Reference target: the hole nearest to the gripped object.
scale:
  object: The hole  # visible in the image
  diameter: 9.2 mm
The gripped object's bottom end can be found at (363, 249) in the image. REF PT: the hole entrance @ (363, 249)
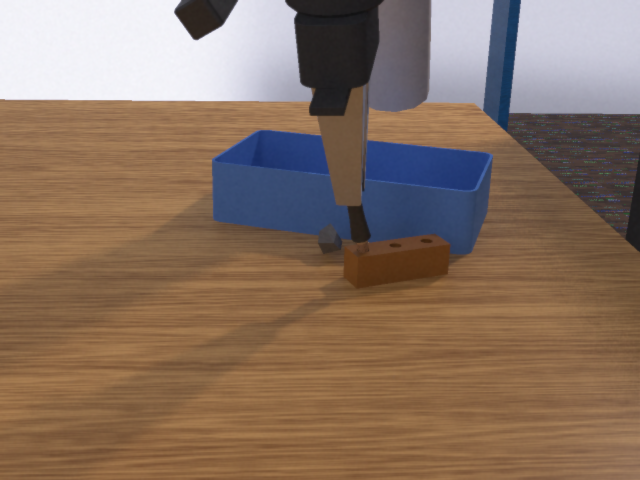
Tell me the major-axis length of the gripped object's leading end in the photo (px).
11 px

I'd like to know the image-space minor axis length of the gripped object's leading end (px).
6 px

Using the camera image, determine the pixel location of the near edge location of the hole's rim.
(362, 252)

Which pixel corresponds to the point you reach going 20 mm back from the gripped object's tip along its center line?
(359, 228)

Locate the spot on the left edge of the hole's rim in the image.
(356, 249)

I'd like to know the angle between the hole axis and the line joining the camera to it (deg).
68°

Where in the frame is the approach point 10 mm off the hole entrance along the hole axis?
(363, 237)

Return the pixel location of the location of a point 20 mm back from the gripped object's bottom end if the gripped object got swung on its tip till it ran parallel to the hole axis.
(364, 224)

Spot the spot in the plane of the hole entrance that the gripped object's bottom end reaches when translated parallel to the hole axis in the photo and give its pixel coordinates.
(363, 251)

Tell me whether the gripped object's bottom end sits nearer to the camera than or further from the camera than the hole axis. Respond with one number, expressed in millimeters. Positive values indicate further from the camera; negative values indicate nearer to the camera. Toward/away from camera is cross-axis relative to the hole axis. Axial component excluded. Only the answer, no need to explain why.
-2.9

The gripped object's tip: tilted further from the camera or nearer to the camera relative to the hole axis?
further

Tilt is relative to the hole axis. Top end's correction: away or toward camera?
away
